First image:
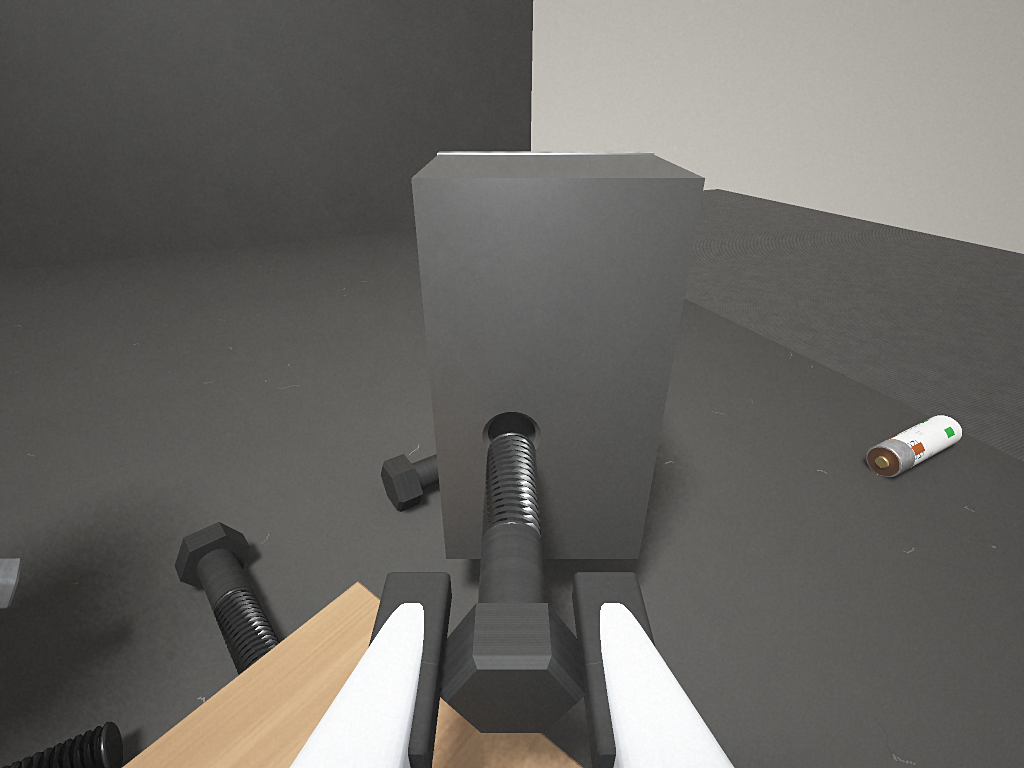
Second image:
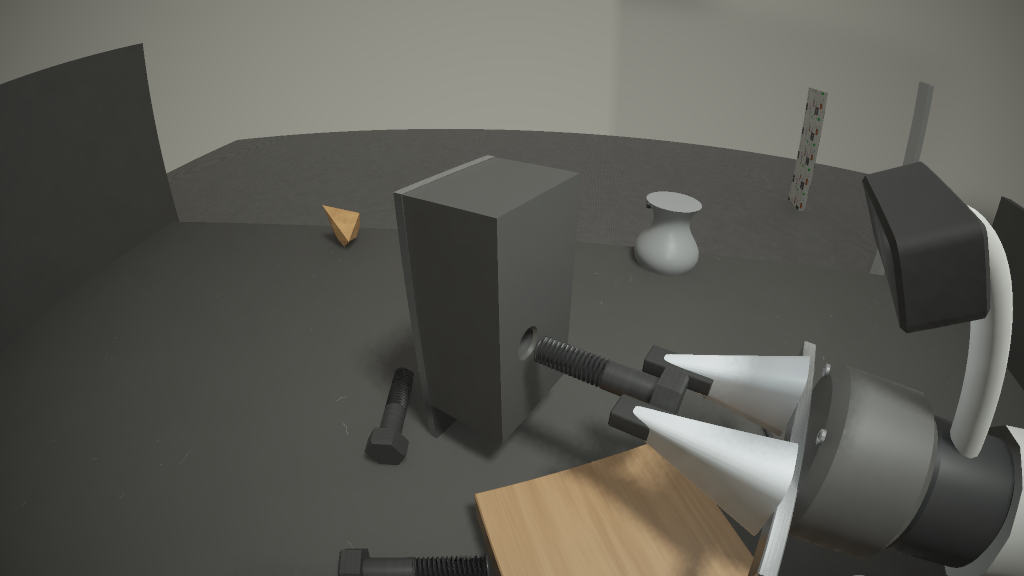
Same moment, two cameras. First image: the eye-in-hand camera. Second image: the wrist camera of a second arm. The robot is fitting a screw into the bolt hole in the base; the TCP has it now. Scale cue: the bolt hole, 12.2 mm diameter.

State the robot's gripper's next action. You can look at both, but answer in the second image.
It's lined up and straight, so push it straight in.
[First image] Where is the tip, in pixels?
[511, 451]
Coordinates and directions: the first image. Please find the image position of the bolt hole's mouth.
[511, 436]
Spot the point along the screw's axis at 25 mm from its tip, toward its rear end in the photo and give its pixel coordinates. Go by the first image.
[511, 527]
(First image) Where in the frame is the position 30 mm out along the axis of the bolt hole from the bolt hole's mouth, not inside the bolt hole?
[511, 523]
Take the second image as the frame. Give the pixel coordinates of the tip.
[540, 348]
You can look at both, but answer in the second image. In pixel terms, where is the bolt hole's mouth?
[528, 343]
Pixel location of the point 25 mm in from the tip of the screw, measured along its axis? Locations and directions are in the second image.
[596, 370]
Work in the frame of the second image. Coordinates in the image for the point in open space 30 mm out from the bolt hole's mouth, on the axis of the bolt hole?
[594, 369]
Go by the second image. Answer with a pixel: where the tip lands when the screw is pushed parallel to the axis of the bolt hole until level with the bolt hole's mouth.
[527, 343]
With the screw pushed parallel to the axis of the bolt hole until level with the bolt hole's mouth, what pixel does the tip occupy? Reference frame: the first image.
[511, 436]
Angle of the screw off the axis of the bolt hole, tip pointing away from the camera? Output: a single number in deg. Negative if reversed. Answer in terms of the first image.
0
